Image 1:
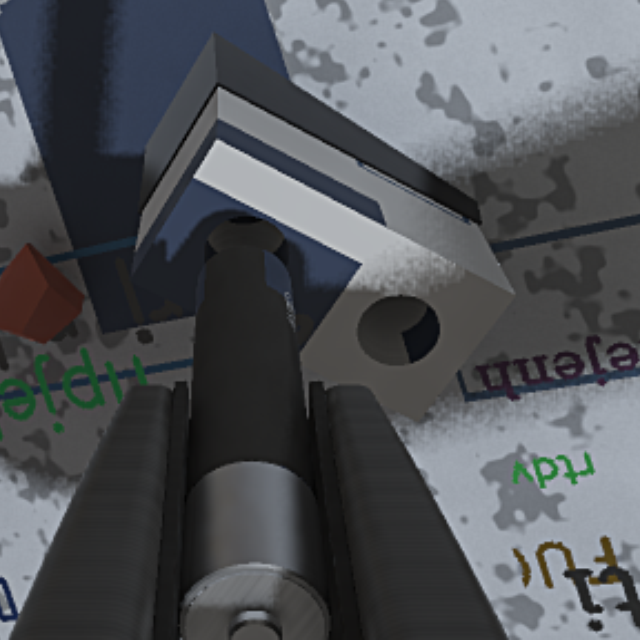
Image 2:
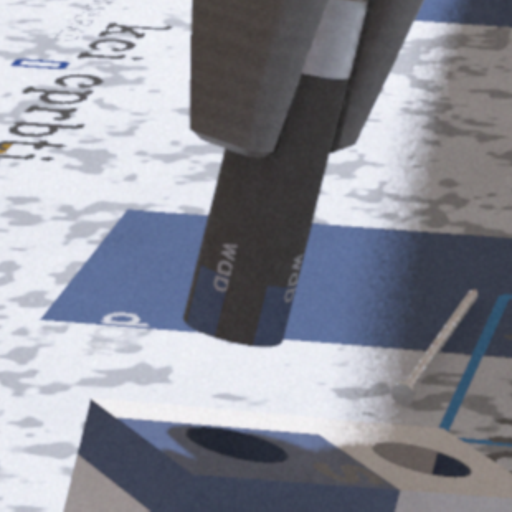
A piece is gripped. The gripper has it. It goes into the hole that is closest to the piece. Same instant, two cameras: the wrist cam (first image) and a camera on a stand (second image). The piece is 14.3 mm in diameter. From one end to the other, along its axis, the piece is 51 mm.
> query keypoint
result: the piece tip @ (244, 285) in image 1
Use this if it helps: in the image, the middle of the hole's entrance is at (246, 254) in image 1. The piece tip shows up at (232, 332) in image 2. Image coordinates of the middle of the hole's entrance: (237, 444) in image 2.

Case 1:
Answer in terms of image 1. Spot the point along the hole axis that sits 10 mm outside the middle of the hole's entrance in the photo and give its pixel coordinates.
(248, 291)
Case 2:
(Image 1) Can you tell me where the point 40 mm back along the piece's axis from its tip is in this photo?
(251, 527)
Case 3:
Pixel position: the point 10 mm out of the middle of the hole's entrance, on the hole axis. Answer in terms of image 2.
(254, 375)
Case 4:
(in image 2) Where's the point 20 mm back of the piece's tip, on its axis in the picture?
(266, 194)
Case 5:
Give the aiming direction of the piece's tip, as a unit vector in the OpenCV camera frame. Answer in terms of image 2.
[-0.24, 0.97, 0.10]
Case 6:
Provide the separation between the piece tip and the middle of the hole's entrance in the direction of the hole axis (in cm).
1.48 cm
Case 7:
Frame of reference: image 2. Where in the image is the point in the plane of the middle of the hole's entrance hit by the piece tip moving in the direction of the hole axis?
(207, 434)
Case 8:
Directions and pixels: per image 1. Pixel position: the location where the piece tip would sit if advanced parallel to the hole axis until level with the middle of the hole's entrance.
(242, 230)
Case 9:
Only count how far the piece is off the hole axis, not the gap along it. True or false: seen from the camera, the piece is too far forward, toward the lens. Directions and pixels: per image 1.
True
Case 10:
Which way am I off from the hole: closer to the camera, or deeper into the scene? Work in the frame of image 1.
Closer to the camera.
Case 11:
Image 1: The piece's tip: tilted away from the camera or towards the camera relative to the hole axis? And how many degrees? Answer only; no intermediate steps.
0°
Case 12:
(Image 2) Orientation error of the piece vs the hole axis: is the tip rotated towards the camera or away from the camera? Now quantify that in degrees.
0°
